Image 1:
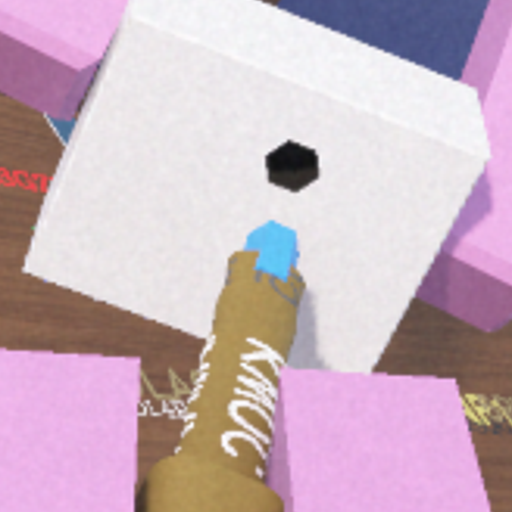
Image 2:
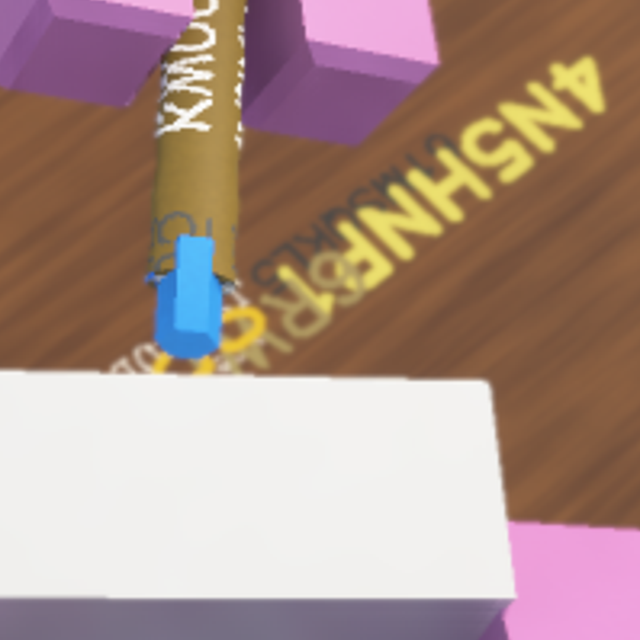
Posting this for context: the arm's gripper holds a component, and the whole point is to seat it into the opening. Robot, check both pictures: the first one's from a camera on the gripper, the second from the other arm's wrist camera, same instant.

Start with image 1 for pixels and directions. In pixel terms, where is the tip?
(274, 243)
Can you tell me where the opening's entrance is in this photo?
(292, 166)
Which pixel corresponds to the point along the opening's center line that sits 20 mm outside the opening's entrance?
(290, 272)
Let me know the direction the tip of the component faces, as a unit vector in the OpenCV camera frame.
[0.14, -0.48, 0.87]
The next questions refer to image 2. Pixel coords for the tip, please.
(187, 345)
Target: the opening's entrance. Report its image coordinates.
(198, 422)
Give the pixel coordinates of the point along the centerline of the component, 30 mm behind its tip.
(203, 43)
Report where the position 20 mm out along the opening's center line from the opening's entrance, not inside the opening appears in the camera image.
(188, 188)
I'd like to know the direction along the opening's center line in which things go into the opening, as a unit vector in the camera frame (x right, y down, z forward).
[0.04, 0.89, -0.46]
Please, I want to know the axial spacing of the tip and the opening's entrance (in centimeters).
0.83 cm
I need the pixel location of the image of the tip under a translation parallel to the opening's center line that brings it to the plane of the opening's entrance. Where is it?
(191, 444)
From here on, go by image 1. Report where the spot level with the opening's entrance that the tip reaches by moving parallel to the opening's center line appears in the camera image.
(275, 201)
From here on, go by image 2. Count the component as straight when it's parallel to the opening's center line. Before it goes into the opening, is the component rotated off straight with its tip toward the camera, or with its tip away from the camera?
It's rotated with its tip toward the camera.
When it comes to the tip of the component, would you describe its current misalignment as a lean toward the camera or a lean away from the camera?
Toward
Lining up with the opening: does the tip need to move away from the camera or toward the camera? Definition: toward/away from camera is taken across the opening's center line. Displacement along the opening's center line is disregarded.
toward
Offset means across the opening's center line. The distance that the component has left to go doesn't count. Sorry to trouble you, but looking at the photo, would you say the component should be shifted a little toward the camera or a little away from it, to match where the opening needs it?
toward
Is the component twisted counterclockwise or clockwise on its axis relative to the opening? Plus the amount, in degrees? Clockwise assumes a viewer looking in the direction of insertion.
clockwise, 0.3 deg
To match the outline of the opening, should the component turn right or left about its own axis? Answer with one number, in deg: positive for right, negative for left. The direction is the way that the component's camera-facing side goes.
0.3
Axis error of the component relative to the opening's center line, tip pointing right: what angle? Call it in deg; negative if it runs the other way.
-4.5
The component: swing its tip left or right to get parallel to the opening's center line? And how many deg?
right, 4.5 deg
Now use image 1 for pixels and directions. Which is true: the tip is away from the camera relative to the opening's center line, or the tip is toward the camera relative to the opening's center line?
away
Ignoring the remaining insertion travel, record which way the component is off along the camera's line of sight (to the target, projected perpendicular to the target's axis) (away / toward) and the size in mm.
Away, 3.7 mm
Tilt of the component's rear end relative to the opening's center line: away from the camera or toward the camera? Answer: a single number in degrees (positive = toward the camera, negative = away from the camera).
-0.9
